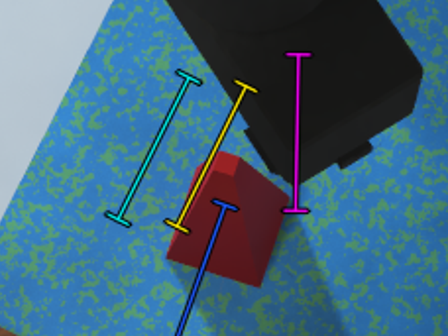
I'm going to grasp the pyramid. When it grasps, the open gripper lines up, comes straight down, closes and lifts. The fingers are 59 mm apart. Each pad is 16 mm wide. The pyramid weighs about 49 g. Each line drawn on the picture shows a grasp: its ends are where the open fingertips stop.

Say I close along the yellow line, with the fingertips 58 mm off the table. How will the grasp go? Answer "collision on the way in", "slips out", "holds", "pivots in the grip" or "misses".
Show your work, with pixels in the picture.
Open fingertips: (177, 226) and (246, 86)
Way in: clear.
The fingers overlap it by 31 mm from their tips.
Width at the pads: 18 mm
Once gripped, the pads press on it about 10° from head-on.
Weight: about 49 g
Center of mass: (227, 209), 6 mm horizontally from the middle of where it's gripped
The pads can hold that.
Answer: holds
